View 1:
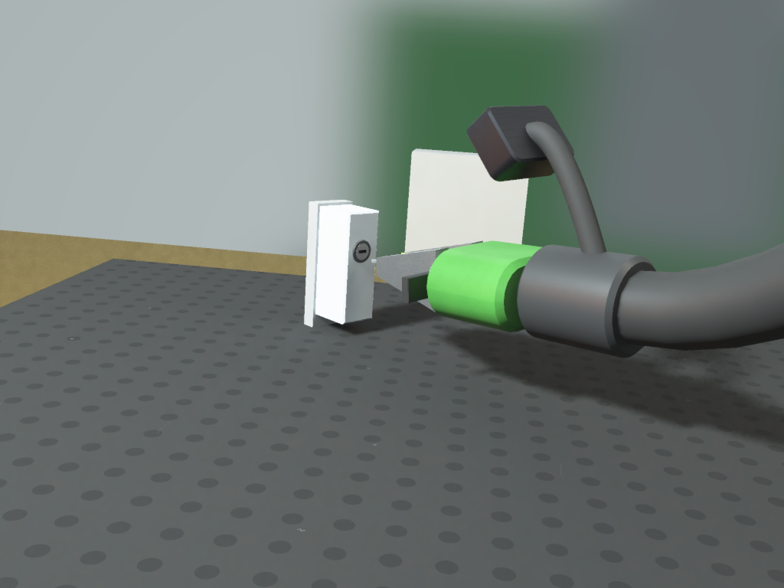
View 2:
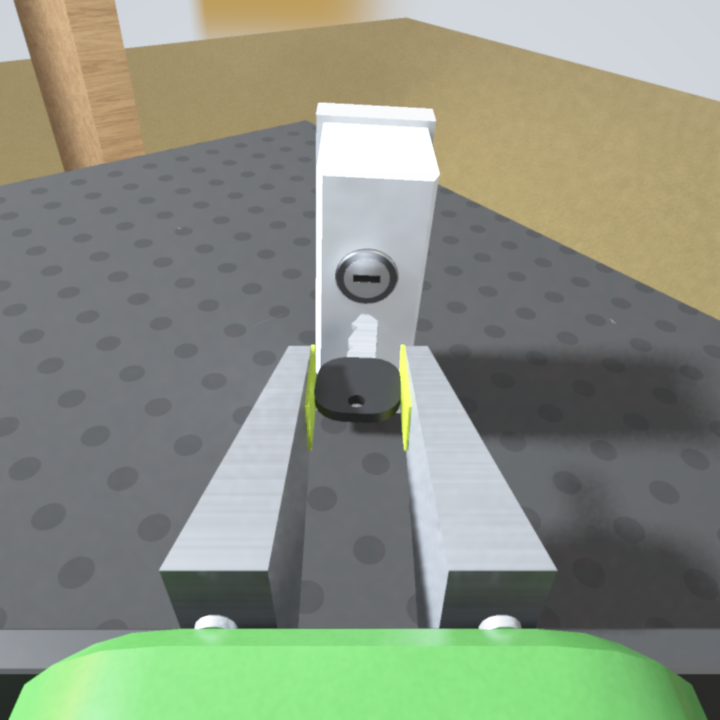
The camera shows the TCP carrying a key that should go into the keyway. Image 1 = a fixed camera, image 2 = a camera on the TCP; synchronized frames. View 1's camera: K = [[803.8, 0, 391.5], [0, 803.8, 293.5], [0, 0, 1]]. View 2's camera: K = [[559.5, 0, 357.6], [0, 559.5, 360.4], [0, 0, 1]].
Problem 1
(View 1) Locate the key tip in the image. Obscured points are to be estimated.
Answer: [372, 260]

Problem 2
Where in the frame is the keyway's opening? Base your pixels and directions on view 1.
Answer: [362, 251]

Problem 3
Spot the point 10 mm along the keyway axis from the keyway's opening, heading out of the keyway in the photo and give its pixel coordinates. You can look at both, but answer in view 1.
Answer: [370, 254]

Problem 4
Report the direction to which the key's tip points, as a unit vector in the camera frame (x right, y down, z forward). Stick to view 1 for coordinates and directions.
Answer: [-0.64, -0.18, 0.74]

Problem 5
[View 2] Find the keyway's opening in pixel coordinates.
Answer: [366, 278]

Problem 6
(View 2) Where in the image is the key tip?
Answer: [364, 317]

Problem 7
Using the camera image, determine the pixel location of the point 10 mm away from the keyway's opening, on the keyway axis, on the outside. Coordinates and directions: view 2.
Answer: [367, 298]

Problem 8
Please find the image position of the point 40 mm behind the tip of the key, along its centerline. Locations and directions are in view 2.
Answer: [355, 416]

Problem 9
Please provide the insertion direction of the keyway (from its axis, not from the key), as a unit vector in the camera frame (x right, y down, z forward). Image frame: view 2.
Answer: [0.00, -0.66, 0.76]

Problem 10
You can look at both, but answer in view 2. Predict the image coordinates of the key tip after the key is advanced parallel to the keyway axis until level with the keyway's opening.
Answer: [364, 291]

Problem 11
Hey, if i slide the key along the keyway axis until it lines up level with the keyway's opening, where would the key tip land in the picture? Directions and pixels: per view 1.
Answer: [361, 257]

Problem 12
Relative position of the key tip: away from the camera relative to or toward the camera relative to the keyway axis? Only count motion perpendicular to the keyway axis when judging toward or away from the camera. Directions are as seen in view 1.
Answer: Away

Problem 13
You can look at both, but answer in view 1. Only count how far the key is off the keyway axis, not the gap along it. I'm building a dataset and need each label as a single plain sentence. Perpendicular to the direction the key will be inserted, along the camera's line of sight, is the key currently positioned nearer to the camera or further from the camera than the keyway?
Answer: It is positioned further from the camera.

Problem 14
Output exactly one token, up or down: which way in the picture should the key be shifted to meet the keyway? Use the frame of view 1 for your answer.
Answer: up

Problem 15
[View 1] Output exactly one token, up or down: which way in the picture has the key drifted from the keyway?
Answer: down

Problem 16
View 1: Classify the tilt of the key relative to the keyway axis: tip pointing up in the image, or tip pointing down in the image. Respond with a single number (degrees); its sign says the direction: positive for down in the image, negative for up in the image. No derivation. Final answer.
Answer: 2

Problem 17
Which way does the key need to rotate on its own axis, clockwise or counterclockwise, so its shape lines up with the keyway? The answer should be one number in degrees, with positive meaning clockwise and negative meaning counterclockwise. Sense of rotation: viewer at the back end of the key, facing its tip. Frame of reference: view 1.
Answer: 3
